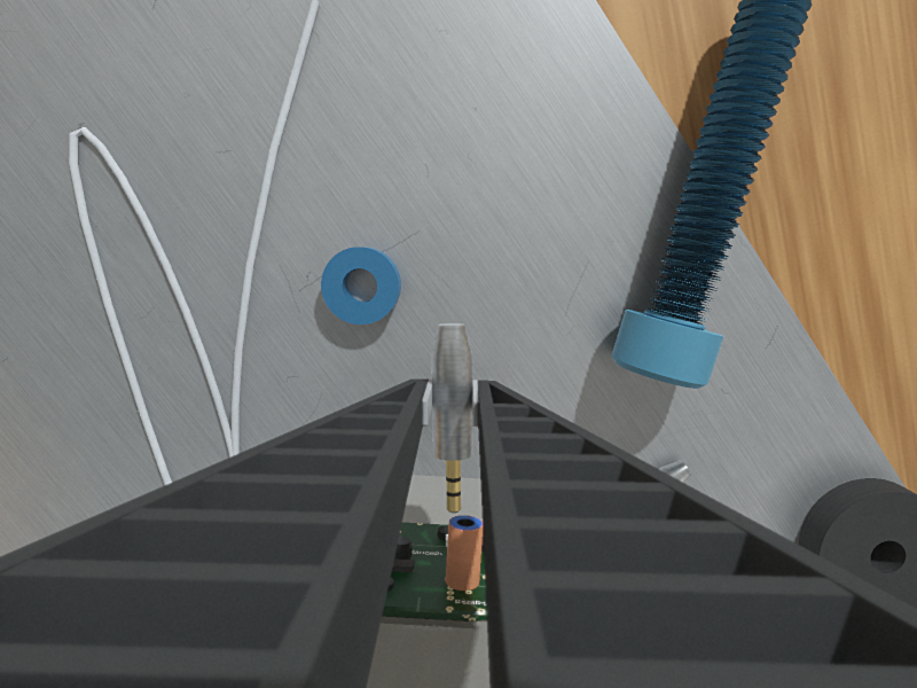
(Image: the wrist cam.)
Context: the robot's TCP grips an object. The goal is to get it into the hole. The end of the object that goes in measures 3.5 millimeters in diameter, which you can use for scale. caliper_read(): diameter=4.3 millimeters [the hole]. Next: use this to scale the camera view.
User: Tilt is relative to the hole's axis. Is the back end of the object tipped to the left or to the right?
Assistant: left
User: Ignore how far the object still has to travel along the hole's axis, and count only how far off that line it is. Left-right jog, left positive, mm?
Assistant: -3.0 mm
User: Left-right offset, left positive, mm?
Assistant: 3.0 mm
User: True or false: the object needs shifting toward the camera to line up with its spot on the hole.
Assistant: True
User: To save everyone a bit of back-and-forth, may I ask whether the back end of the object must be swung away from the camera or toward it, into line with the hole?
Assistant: Toward
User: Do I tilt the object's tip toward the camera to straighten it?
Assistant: No.
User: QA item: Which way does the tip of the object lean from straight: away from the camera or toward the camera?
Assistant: The tip leans 2° toward the camera.
